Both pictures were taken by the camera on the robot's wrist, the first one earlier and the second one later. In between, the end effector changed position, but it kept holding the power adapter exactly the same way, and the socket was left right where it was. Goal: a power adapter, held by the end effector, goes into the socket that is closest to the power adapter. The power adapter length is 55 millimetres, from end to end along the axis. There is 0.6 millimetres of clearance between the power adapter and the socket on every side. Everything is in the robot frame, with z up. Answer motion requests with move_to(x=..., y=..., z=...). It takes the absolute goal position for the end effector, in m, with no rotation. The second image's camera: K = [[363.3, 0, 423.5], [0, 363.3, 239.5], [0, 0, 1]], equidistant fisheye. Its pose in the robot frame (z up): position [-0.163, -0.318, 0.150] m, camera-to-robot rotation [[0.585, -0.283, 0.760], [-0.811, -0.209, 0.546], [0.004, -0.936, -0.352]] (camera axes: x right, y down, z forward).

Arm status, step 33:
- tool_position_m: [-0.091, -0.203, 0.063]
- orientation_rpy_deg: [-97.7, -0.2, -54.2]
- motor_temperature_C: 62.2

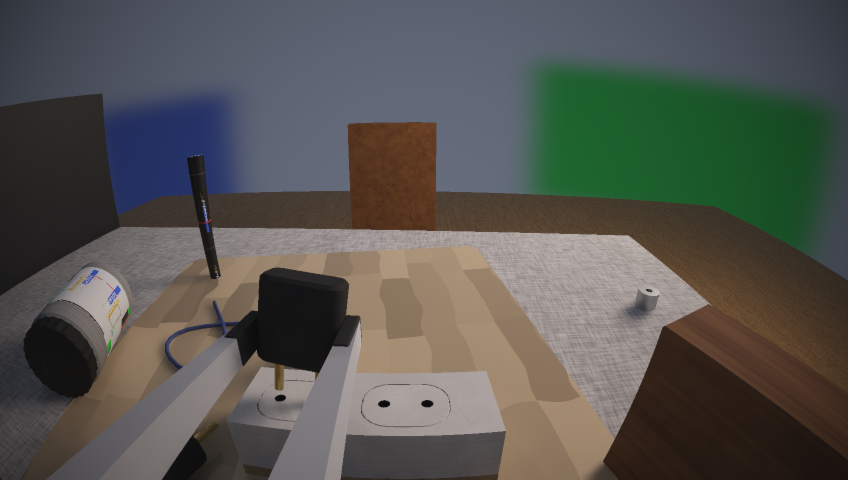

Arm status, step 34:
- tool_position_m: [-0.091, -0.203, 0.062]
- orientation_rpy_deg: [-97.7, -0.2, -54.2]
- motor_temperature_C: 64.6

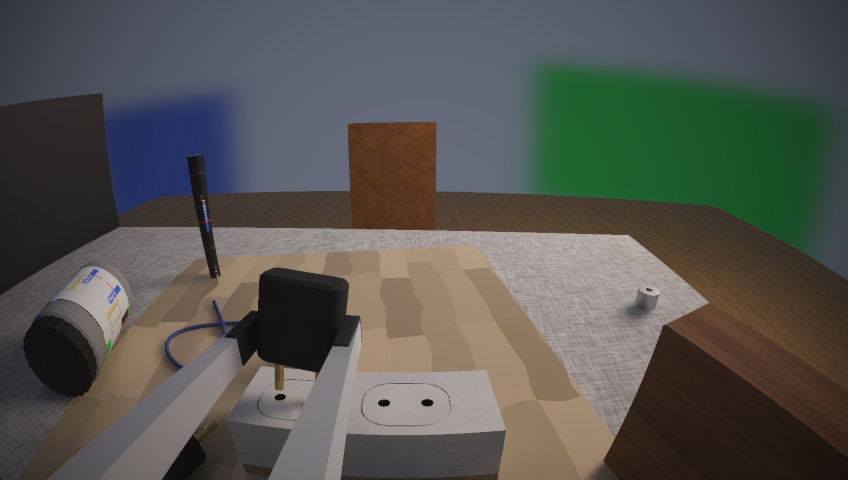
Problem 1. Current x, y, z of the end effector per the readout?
[-0.091, -0.203, 0.062]
